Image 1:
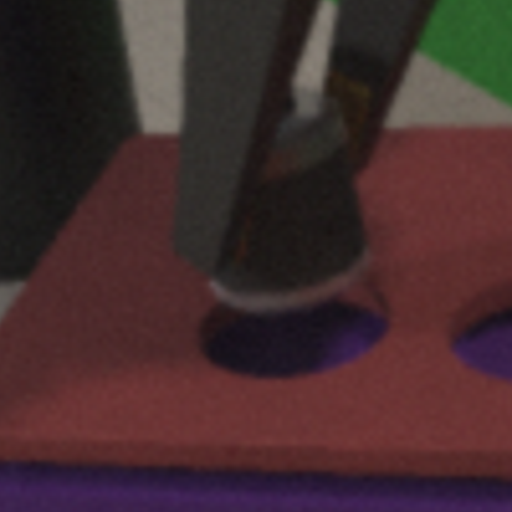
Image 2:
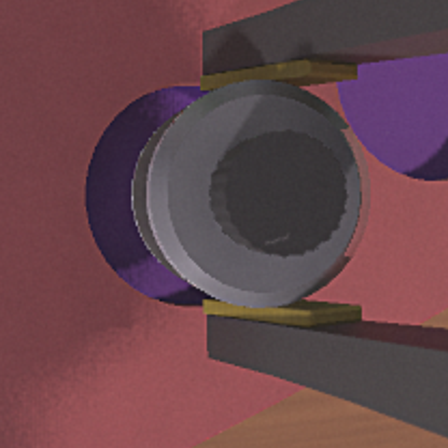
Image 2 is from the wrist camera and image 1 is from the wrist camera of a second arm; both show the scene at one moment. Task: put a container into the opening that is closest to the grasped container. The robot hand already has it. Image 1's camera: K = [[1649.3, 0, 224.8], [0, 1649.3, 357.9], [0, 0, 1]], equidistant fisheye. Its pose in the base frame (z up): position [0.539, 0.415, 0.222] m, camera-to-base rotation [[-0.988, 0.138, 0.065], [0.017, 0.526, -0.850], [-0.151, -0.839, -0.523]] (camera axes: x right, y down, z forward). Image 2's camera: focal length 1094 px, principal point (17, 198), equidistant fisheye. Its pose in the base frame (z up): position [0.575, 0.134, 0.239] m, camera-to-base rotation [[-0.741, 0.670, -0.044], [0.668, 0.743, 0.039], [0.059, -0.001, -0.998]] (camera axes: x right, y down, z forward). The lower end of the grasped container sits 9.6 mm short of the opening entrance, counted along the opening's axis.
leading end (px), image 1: (294, 280)
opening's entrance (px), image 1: (293, 324)
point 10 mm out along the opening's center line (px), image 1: (286, 276)
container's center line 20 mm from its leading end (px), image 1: (271, 178)
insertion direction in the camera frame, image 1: [0.15, 0.84, 0.52]
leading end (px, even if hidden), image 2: (223, 194)
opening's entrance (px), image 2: (196, 194)
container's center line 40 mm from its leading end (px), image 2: (279, 193)
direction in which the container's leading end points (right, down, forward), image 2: [0.03, 0.00, 1.00]
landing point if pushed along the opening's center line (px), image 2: (208, 194)
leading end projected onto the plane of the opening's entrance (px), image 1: (301, 326)

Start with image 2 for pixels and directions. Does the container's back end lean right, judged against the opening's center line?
no

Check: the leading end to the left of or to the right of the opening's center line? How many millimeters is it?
right, 1.9 mm

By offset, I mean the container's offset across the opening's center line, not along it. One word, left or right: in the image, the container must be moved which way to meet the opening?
left
